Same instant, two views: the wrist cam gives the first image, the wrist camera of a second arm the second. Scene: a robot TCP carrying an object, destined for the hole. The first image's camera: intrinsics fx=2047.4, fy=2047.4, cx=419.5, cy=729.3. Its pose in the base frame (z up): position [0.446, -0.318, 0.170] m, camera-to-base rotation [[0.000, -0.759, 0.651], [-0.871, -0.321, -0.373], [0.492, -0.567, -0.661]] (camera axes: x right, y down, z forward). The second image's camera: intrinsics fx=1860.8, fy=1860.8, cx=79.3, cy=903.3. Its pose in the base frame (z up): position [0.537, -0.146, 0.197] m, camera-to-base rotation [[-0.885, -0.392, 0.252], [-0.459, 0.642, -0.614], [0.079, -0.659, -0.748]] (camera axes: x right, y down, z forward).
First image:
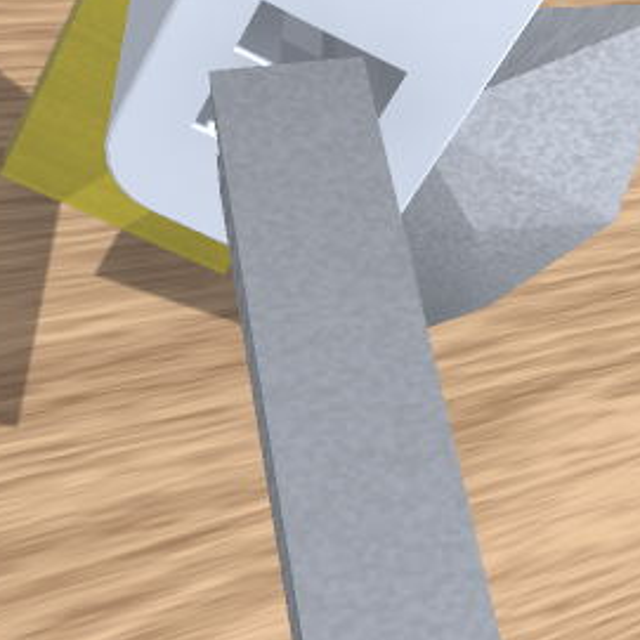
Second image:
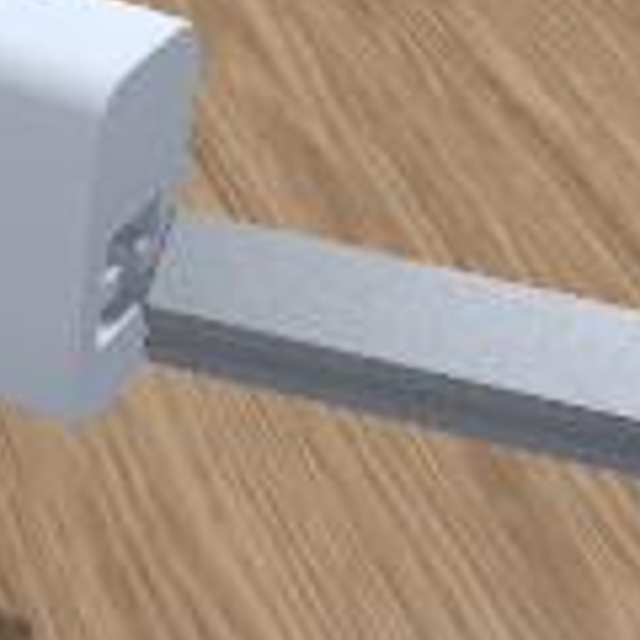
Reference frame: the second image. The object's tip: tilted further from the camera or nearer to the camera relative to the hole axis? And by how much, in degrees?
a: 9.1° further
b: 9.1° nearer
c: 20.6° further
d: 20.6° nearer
b
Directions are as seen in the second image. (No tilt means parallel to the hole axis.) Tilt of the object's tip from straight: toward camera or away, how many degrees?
Toward, 9.1°
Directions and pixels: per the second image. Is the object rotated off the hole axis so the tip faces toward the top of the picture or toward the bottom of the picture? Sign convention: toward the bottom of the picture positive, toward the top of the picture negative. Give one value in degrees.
+5.6
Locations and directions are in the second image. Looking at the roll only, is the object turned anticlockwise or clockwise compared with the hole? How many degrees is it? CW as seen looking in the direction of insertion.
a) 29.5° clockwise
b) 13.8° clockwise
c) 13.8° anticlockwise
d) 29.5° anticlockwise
d
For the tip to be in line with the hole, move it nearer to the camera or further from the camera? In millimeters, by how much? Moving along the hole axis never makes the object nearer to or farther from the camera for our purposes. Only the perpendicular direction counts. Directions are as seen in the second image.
0.7 mm further
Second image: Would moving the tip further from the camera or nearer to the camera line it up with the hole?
Further
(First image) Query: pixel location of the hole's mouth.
[298, 100]
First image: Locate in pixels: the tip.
[288, 123]
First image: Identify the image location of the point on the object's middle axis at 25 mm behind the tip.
[322, 292]
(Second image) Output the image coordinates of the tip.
[158, 285]
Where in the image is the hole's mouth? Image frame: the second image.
[129, 271]
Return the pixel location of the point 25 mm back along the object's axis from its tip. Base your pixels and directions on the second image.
[333, 325]
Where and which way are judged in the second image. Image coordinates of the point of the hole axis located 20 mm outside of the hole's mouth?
[259, 316]
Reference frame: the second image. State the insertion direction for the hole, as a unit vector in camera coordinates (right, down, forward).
[-0.88, -0.39, 0.25]
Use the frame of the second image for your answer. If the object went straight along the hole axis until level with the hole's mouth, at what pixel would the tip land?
[126, 274]
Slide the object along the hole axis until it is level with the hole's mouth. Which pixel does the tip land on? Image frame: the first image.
[290, 96]
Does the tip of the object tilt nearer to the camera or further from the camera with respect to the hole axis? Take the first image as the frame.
Nearer
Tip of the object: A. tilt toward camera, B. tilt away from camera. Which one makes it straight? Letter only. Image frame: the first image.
B
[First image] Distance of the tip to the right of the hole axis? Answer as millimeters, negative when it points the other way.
-0.8
